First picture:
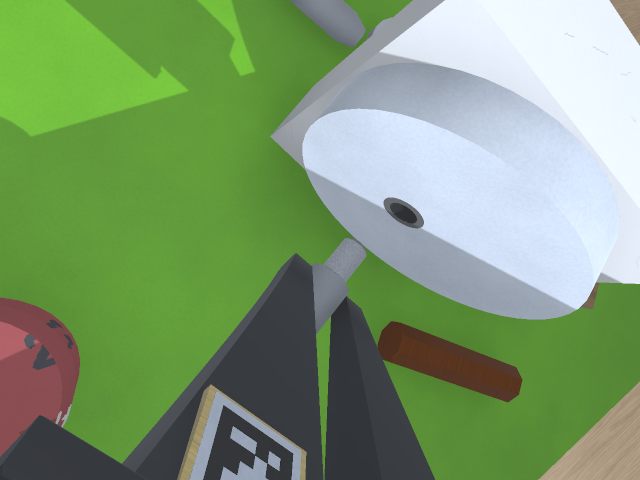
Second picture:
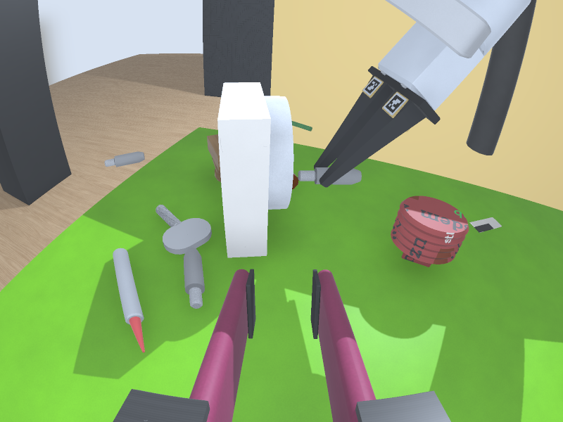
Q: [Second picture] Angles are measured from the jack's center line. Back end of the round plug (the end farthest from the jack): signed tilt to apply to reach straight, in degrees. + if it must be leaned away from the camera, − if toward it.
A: 4°

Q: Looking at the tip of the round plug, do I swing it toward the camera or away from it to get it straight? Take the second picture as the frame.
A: Toward

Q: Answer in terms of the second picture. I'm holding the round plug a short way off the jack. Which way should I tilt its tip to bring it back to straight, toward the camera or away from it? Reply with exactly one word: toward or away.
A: toward

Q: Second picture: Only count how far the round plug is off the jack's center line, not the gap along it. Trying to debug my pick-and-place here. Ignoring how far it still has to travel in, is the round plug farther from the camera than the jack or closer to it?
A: Farther

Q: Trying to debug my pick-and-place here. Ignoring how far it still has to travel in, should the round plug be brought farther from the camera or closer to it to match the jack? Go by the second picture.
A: Closer

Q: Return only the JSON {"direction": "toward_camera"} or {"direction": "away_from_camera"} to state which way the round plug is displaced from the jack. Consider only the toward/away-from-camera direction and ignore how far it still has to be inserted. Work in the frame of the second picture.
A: {"direction": "away_from_camera"}

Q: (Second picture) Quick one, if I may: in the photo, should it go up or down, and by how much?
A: Up, 12.0 mm
